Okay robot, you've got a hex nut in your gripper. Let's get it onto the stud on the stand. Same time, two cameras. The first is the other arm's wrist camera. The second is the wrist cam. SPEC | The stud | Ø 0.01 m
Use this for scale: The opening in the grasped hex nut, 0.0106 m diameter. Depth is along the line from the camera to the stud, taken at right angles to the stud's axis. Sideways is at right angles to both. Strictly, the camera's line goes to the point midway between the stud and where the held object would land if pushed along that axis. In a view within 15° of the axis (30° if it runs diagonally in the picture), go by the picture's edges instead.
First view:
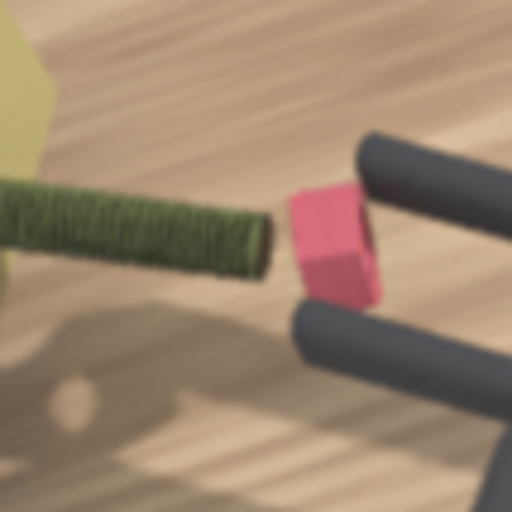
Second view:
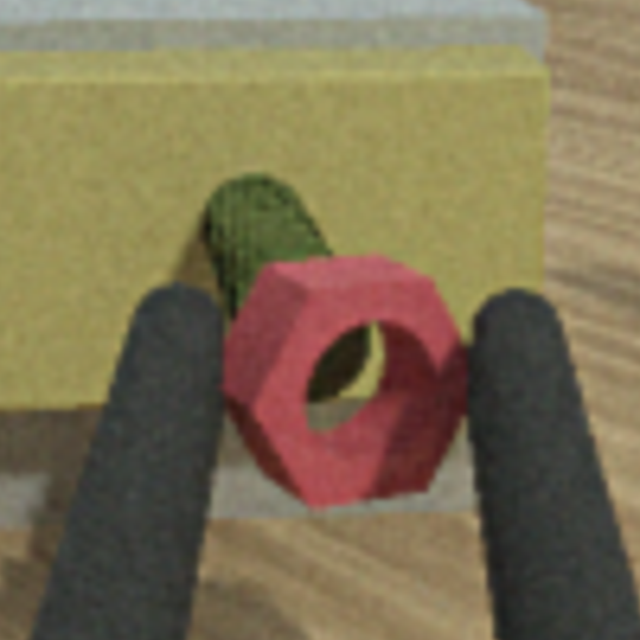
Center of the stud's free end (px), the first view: [264, 248]
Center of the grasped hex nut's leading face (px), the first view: [304, 254]
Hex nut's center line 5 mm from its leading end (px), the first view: [341, 247]
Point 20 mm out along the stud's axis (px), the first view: [414, 268]
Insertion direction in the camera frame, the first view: [-0.99, -0.14, 0.06]
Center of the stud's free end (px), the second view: [310, 343]
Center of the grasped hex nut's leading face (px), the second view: [319, 364]
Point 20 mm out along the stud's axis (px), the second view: [348, 424]
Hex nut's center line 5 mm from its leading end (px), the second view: [349, 381]
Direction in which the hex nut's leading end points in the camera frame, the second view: [-0.44, -0.24, 0.86]
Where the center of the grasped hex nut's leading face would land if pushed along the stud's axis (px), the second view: [309, 344]
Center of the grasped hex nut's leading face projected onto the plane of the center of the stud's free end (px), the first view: [265, 248]
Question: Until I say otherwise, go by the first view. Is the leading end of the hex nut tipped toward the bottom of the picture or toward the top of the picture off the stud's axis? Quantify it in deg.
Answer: Down, 17°
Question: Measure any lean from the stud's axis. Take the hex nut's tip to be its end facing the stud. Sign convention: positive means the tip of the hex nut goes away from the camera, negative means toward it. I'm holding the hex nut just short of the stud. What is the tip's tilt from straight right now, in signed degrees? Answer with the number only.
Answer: -6
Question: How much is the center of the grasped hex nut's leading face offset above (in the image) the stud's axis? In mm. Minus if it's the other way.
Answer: -0.1
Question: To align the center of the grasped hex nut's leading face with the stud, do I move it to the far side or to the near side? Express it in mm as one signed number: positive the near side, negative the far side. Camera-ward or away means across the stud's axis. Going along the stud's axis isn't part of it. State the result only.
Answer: 0.0
